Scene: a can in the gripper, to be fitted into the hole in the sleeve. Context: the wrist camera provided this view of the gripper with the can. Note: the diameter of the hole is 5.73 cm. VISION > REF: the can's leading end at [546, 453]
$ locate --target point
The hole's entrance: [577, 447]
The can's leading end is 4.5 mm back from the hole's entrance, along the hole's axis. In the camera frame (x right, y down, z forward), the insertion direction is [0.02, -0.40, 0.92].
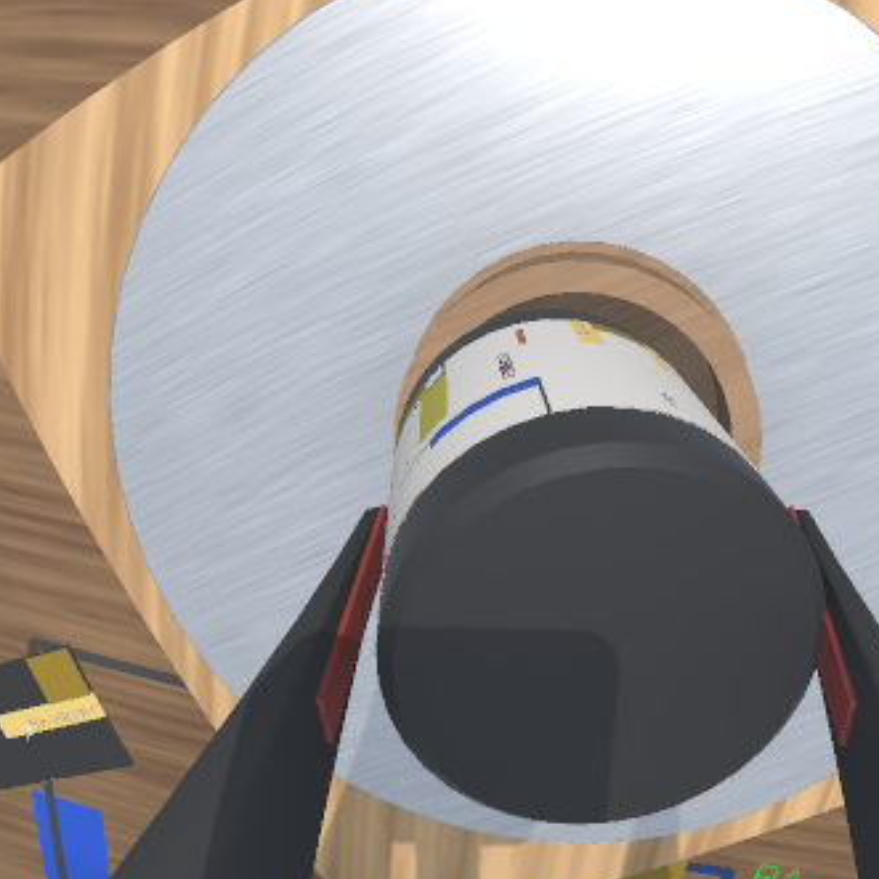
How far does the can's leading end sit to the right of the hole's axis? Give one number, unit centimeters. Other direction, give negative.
-0.5

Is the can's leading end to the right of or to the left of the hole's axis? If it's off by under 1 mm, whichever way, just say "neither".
Left

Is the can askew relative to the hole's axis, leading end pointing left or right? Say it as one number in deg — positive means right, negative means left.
-9

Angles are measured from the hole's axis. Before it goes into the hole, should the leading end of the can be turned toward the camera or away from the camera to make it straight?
away

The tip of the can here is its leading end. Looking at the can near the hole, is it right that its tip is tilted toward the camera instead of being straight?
Yes
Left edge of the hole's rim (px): [423, 433]
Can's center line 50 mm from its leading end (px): [589, 594]
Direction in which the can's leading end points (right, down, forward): [-0.14, -0.47, 0.87]
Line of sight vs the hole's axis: 17°
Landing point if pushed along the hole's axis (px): [547, 445]
